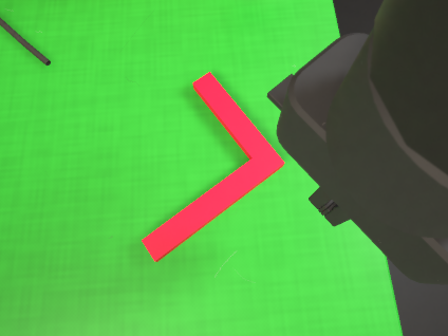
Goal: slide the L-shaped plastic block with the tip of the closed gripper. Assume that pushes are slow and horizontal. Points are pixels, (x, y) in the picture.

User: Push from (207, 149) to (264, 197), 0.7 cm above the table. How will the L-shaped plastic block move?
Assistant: It slides along with almost no turn.
